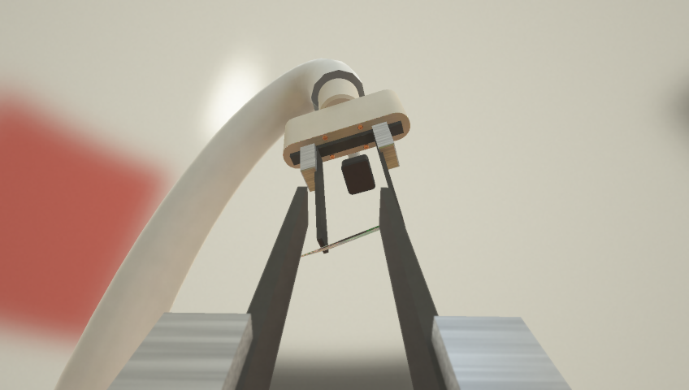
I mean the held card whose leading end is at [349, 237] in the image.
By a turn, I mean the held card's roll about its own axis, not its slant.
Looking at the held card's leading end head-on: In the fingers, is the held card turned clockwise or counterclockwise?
Counterclockwise

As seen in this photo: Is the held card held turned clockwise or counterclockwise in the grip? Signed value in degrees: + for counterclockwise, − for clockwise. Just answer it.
6

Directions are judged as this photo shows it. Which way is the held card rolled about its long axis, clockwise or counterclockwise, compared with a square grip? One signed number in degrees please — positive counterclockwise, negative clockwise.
6
